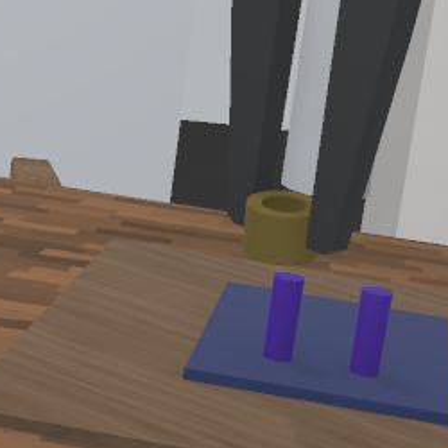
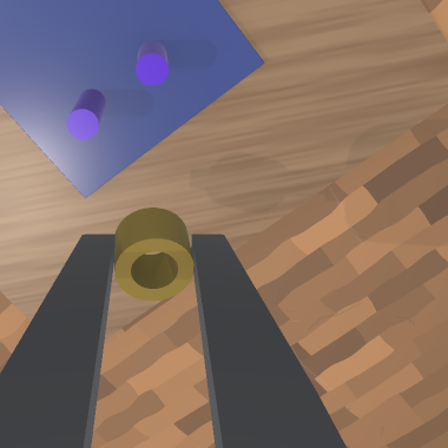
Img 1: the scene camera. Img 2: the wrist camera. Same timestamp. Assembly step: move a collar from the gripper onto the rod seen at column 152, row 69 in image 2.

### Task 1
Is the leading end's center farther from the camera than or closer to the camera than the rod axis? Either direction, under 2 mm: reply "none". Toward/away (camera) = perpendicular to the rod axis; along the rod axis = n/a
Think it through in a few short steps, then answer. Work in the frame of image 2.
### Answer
Image 2: leading end at [151, 237], rod at [152, 69]
Image 1: leading end at [280, 251], rod at [377, 290]
Let g be the gap along the axis, d the offset away from image 2's camera, and s the offset to the right in image 2
s ≈ 0.1 mm
In image 2 it looks 40.9 mm out along the axis: 0.19 g + 0.98 d = 40.9
In image 1 it looks 5.5 mm out along the axis: 0.97 g - 0.19 d - 0.15 s = 5.5
Solving: g = 13.4 mm, d = 39.1 mm
Answer: farther
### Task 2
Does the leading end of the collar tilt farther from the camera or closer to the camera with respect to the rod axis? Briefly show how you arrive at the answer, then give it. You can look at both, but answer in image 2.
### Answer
Leading end at [151, 237]
10 mm back along its center line: [154, 264]
If it were straight, that would be at [151, 258]
The difference has a component of 6.2 px farther from the camera
At about 3.89 px/mm, that's 6.2 / 3.89 = 1.6 mm
Its tail end leans asin(1.6 / 10) = 9° that way, so its leading end points closer to the camera
Answer: closer
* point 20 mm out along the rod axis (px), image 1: [389, 215]
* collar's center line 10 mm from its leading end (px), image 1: [283, 211]
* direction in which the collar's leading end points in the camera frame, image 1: [-0.04, 0.93, 0.37]
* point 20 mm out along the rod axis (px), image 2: [152, 88]
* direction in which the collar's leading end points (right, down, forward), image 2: [-0.07, -0.43, 0.90]
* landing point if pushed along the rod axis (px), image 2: [151, 212]
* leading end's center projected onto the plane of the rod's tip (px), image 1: [272, 304]
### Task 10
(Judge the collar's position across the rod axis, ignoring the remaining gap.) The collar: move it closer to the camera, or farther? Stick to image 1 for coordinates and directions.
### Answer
Farther
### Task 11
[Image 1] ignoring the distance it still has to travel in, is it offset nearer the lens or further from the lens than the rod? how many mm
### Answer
nearer the lens, 30.1 mm
